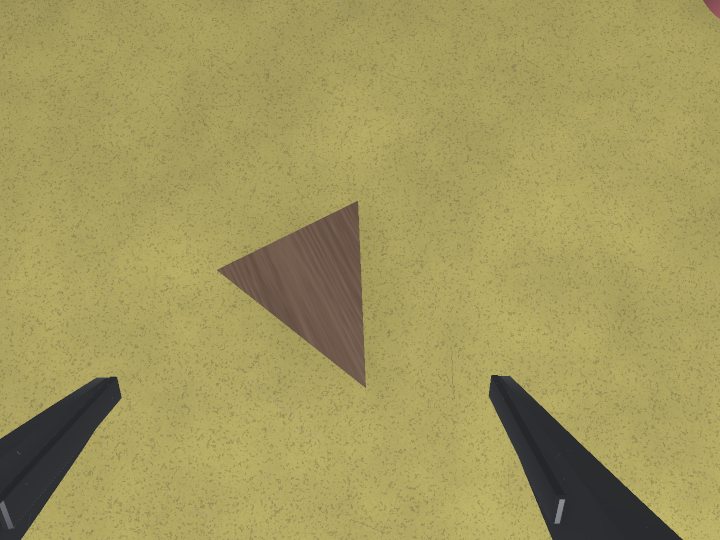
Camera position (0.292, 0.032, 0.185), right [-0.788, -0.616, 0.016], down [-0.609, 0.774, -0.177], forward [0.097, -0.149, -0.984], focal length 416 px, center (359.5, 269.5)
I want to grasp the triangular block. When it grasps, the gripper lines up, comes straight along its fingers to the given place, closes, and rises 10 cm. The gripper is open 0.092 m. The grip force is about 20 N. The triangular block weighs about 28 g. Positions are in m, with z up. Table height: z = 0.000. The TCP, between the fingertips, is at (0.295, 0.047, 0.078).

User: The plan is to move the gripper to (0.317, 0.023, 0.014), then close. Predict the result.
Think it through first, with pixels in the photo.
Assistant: Open fingertips: (206, 288) and (428, 288)
Their height above the table: 0.014 m
Way in: clear.
The fingers overlap it by 0.010 m from their tips.
Width at the pads: 0.046 m
Once gripped, the pads press on it about 25° from head-on.
Weight: about 28 g
Center of mass: (315, 287)
The pads can hold that.
Answer: It's held firmly, and lifts cleanly.
